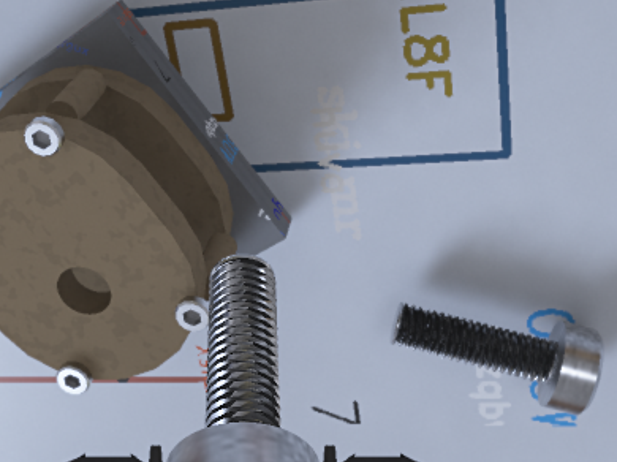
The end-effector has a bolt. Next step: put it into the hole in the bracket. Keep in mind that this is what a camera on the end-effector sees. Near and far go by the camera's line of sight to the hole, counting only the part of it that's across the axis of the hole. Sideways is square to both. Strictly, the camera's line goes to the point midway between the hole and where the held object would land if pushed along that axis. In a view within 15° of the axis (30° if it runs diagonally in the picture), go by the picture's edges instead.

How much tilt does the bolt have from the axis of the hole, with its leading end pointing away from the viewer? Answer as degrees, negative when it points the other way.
-5

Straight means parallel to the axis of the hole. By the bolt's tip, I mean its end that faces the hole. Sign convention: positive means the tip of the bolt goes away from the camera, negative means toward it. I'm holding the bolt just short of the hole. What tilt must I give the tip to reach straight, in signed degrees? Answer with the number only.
5

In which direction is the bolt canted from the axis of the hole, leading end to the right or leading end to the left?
left

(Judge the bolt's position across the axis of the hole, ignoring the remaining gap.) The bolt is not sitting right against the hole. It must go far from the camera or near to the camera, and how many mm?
Far from the camera, by 31 mm.

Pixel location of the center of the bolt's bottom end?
(242, 276)

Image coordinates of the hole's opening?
(84, 290)

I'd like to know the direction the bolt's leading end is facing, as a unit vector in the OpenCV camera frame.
[0.00, -0.63, 0.78]

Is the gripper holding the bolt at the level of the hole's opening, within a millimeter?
no

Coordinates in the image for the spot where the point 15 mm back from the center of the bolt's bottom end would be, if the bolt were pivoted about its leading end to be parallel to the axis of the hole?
(214, 352)

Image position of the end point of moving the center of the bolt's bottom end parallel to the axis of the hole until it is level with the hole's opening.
(275, 189)
